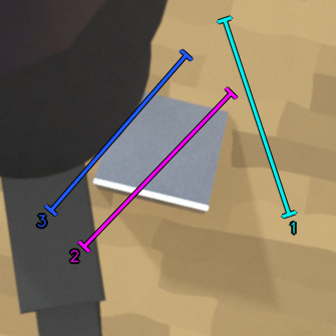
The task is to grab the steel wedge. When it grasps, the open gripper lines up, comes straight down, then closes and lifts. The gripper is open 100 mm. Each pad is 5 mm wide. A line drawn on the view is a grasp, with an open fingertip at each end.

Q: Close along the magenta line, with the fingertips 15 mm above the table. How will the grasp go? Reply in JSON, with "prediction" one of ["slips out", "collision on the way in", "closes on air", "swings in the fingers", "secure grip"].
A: {"prediction": "slips out"}
